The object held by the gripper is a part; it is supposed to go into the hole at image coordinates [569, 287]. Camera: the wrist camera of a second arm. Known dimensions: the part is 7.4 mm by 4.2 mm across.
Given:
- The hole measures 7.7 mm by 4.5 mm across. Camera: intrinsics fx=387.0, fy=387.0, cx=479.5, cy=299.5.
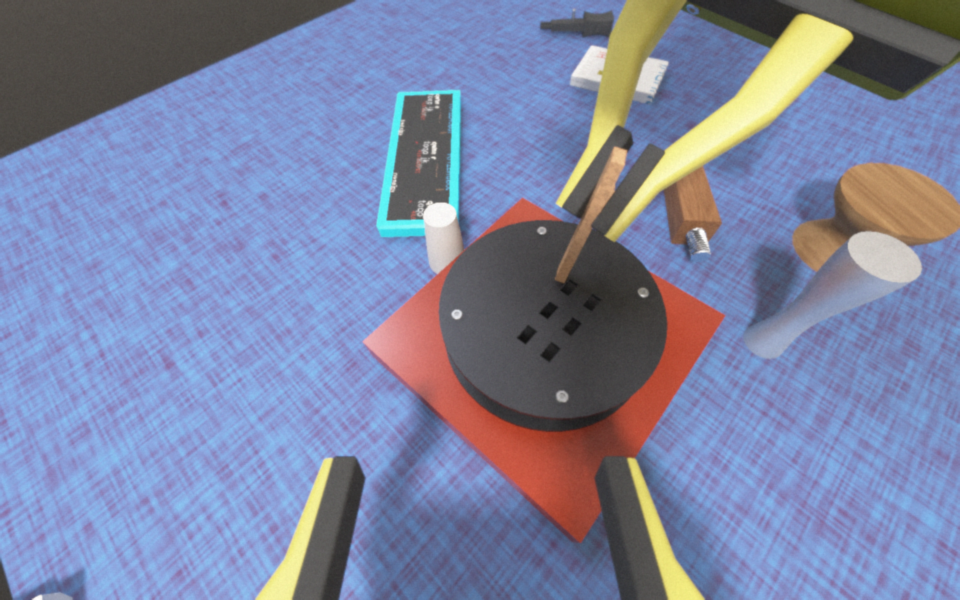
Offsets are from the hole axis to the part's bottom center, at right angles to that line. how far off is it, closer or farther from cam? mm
farther, 4.3 mm

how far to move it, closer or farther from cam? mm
closer, 4.3 mm

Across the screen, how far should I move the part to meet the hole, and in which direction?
4.8 mm to the right

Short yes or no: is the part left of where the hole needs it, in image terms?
Yes

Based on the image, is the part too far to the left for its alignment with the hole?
Yes

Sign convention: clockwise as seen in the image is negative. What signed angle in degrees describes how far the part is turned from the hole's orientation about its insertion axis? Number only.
23

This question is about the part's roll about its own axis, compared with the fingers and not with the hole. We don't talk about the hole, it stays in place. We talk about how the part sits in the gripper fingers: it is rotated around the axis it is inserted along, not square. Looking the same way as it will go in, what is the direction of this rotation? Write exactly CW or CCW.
CCW

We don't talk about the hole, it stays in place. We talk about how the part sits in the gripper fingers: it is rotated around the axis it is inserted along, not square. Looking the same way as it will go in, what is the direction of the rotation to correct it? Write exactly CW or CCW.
CW

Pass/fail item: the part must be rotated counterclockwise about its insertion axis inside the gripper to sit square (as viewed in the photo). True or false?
False

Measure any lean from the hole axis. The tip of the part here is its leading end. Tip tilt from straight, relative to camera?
4° toward the camera.

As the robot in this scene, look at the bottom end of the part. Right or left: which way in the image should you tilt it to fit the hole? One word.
right

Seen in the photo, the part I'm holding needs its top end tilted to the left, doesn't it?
Yes

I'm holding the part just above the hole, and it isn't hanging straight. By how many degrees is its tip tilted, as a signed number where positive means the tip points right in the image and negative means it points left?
-7°
